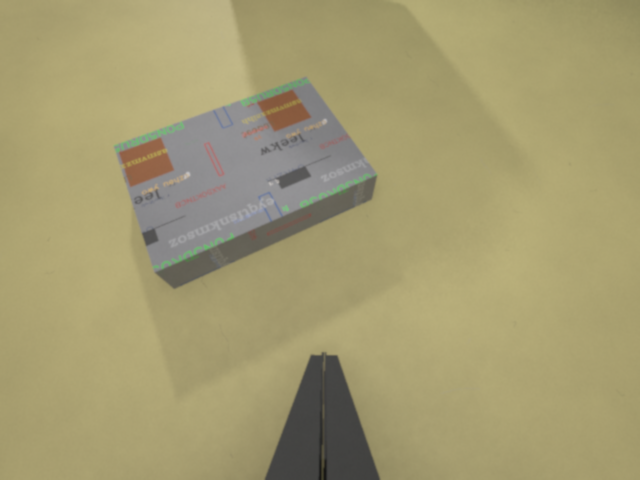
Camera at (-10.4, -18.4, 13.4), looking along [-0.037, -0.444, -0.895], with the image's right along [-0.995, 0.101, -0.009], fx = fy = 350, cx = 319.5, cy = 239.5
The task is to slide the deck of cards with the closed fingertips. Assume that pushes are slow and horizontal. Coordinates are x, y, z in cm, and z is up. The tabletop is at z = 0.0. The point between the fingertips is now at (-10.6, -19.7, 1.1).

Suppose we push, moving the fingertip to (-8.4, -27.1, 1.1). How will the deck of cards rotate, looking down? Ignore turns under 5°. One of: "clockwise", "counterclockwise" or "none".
none

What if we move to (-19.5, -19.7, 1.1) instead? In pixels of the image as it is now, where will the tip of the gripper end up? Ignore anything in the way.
(583, 339)

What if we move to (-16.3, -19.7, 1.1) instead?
(493, 349)

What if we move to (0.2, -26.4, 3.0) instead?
(3, 197)
